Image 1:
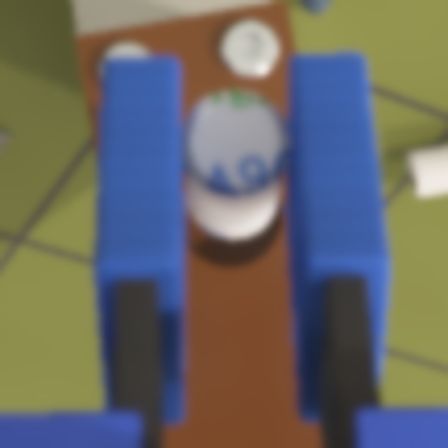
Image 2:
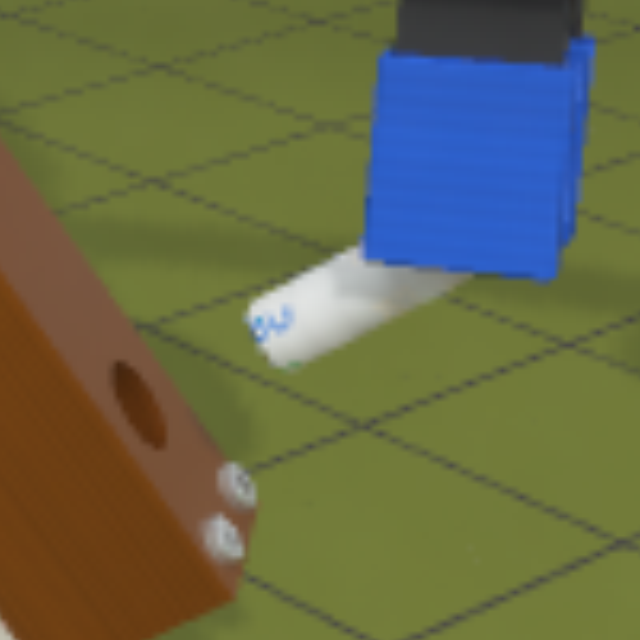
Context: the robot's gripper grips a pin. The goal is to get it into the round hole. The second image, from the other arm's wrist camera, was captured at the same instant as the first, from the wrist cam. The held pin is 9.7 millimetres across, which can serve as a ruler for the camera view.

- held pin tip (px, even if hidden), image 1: (231, 192)
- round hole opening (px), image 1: (229, 214)
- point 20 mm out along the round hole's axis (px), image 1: (231, 191)
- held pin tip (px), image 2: (265, 340)
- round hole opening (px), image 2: (139, 405)
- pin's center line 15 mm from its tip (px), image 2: (374, 282)
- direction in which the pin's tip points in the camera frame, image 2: [-0.75, 0.45, 0.48]
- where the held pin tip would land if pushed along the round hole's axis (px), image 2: (139, 406)
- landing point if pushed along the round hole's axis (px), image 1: (229, 213)

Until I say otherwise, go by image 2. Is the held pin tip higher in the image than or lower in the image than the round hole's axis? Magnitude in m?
lower, 0.0001 m

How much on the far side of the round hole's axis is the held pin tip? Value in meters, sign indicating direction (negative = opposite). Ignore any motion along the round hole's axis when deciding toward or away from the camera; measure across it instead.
0.0000
